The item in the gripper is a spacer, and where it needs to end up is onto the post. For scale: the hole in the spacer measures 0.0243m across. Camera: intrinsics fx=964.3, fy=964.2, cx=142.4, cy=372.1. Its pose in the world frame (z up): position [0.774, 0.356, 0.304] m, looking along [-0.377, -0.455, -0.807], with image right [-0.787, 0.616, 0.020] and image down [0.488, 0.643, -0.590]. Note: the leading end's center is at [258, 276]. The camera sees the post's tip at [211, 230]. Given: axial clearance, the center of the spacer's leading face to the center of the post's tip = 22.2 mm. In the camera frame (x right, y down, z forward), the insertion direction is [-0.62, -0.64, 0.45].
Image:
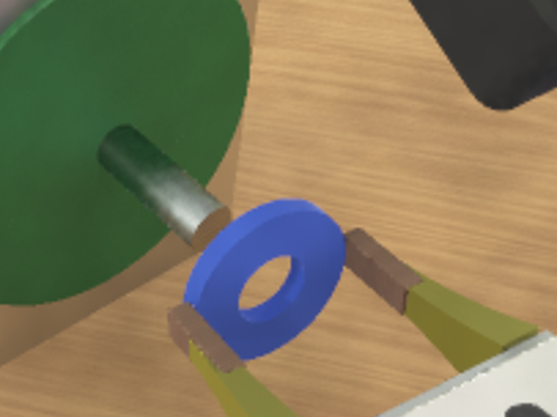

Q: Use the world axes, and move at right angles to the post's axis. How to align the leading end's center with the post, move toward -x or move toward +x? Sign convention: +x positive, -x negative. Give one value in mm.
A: 0
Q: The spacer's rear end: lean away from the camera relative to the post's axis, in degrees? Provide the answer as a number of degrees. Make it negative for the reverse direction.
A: -12
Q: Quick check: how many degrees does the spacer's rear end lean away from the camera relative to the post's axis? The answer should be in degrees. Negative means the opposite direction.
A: -12
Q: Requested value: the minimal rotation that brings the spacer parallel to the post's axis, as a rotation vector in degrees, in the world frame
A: [-9, 0, 9]
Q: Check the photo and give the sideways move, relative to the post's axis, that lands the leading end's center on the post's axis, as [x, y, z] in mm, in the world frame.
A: [0.2, 0.0, 2.2]
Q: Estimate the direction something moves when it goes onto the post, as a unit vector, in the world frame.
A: [0.00, -1.00, 0.00]
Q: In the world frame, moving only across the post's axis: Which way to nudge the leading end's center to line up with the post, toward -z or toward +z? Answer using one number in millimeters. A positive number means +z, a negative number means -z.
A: 2
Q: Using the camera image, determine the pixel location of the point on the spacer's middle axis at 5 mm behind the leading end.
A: [267, 285]
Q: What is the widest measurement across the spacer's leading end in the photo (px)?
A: 180 px
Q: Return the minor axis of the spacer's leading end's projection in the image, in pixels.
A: 110 px
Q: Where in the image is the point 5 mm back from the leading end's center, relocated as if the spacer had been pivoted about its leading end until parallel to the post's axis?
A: [269, 286]
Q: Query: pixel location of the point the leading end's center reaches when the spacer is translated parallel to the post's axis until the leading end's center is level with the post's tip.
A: [211, 234]
